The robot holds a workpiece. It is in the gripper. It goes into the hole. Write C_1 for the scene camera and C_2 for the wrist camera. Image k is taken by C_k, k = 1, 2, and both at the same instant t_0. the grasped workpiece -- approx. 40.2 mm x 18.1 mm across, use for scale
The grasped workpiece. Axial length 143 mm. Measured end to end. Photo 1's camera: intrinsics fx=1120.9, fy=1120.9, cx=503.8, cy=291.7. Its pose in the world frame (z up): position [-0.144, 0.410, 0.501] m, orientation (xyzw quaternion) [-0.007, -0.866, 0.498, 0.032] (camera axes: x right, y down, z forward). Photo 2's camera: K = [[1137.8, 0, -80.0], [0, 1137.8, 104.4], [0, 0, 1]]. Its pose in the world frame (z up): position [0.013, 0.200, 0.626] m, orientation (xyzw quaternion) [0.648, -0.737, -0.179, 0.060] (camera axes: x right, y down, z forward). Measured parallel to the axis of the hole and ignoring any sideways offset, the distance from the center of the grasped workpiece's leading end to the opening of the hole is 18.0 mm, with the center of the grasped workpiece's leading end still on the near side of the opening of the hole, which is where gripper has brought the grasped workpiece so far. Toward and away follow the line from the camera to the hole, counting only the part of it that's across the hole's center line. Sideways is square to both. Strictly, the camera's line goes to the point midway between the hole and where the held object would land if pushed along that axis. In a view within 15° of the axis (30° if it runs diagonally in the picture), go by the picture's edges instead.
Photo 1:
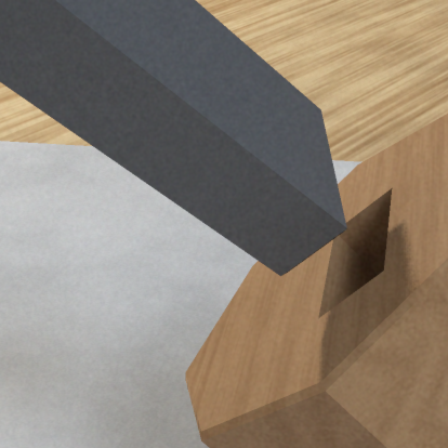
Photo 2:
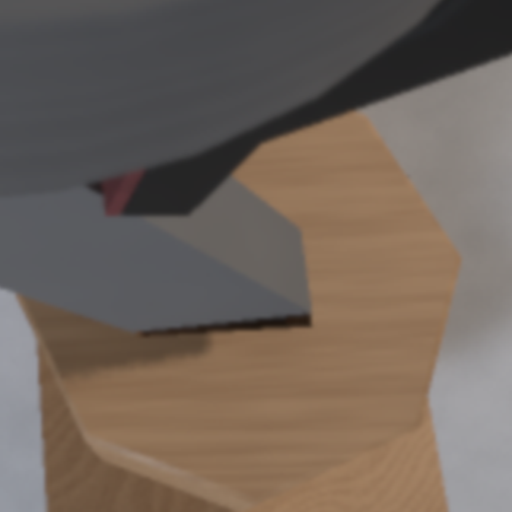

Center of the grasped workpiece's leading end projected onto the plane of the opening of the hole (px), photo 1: [360, 248]
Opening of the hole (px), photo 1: [357, 249]
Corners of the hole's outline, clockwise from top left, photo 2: [128, 261], [301, 249], [312, 327], [134, 337]
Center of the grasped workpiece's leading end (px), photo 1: [305, 192]
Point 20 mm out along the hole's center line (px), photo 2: [220, 275]
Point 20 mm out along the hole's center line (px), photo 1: [295, 186]
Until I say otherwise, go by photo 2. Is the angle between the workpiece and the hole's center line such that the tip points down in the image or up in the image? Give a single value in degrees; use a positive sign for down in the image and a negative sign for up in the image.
-1
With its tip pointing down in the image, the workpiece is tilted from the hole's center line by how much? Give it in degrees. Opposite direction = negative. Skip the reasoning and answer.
-1
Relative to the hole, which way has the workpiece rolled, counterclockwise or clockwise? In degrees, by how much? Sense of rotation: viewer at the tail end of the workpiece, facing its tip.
0°
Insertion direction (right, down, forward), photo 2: [0.21, 0.35, 0.91]
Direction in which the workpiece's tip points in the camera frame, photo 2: [0.52, 0.28, 0.80]
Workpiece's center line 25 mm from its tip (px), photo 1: [222, 126]
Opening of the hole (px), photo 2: [217, 293]
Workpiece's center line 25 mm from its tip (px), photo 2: [177, 263]
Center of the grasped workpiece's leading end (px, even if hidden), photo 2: [216, 282]
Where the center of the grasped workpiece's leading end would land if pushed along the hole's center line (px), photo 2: [213, 298]
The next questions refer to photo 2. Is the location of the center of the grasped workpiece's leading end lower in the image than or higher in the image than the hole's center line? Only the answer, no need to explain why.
Lower
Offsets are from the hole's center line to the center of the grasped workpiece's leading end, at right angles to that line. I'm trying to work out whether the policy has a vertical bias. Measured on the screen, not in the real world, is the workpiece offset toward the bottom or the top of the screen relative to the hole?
Bottom
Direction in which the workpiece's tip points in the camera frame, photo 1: [0.55, 0.47, 0.69]
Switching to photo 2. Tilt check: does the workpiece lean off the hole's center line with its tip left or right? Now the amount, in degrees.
20° right
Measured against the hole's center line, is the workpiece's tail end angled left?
Yes
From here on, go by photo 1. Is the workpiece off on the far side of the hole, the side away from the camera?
No
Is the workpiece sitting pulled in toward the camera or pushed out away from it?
Pulled in toward the camera, 1.4 mm.
